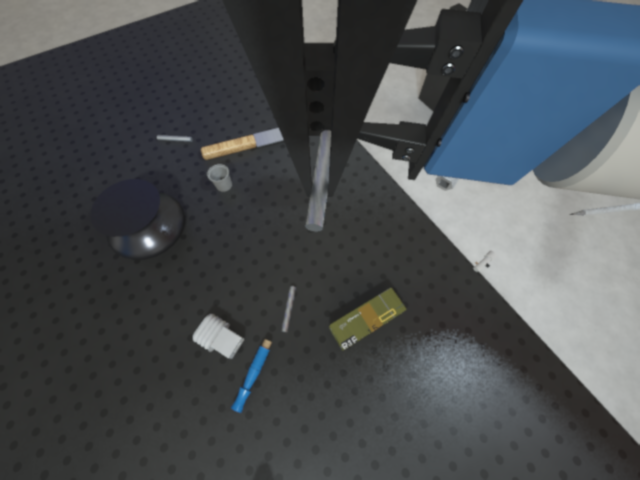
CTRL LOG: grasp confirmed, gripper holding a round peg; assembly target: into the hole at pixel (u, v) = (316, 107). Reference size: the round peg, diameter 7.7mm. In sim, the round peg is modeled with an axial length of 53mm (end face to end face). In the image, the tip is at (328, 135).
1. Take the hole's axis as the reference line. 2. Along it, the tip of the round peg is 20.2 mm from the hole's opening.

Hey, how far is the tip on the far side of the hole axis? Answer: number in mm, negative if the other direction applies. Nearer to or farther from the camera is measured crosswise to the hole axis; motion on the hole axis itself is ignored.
-2.2
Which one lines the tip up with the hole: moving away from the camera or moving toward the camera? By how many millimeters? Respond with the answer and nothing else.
Away, 2.2 mm
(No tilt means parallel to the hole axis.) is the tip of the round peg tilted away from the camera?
yes
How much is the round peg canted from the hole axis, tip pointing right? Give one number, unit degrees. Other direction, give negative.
7
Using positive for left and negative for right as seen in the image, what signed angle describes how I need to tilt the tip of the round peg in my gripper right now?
7°
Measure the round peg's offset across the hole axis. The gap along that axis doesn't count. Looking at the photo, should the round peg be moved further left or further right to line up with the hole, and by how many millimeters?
Further left, 6.1 mm
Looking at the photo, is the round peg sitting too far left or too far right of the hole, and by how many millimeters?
Too far right, 6.1 mm
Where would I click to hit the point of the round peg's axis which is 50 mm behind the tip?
(314, 222)
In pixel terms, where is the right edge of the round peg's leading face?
(335, 136)
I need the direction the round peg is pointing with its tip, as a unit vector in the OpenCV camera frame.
[0.13, -0.91, 0.39]
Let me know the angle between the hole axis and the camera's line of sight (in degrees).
47°
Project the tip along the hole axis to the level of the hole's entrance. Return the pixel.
(327, 104)
